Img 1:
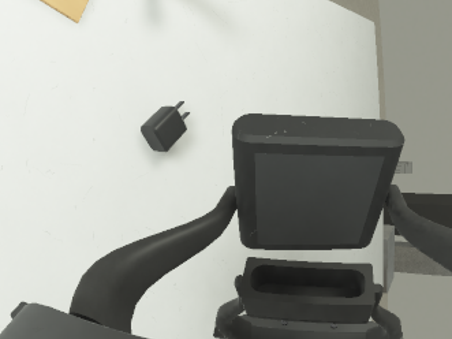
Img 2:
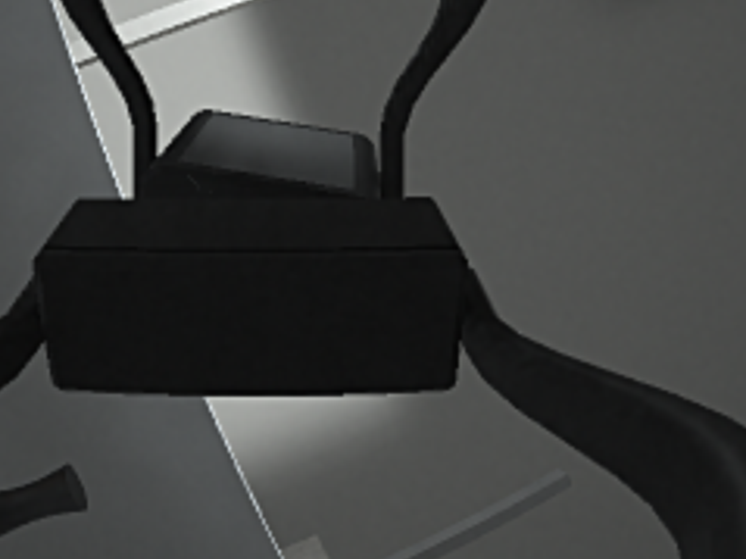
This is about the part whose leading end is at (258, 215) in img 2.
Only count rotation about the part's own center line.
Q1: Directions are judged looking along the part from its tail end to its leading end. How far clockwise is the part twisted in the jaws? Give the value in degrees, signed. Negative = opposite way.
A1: -6

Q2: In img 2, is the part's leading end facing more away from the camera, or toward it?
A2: Toward

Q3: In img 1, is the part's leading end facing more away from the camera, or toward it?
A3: Away
